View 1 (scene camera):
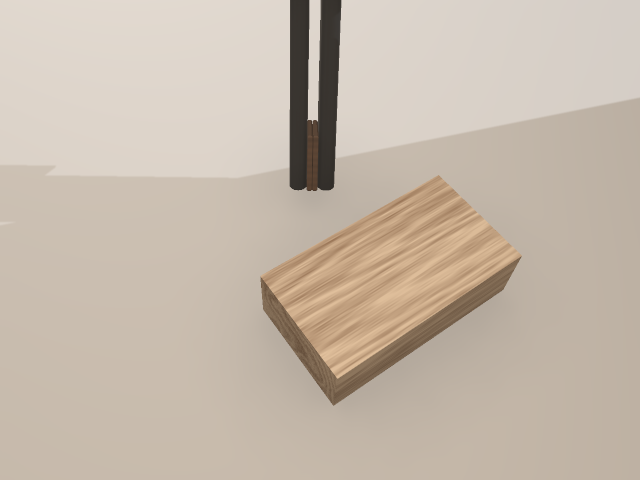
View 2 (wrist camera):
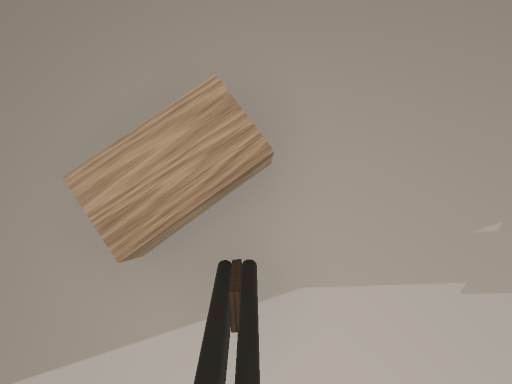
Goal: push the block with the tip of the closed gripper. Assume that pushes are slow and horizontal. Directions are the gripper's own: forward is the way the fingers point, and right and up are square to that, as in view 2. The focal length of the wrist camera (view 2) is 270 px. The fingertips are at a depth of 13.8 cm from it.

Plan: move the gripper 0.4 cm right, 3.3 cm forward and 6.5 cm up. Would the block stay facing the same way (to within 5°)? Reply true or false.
false

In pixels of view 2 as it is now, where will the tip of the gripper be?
(243, 138)

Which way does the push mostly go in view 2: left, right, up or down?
up

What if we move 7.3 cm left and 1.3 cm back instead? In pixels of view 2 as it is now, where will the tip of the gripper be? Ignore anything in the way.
(78, 300)
